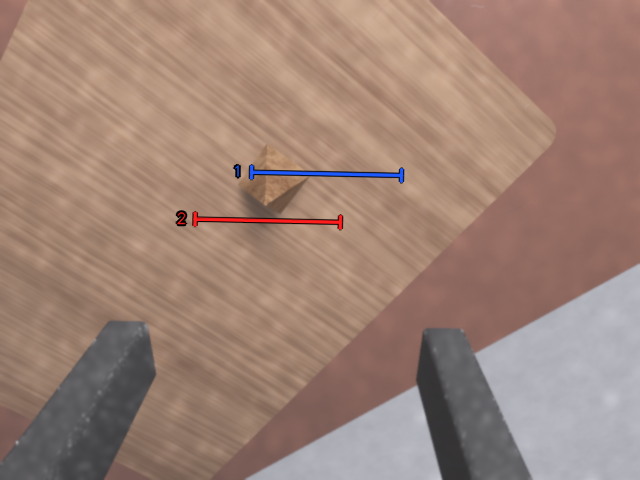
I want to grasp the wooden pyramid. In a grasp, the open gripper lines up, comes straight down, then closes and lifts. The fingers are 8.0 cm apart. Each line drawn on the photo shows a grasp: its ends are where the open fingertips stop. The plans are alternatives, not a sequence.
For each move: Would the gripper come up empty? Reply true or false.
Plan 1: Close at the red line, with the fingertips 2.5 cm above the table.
true
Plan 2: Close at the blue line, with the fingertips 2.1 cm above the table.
true
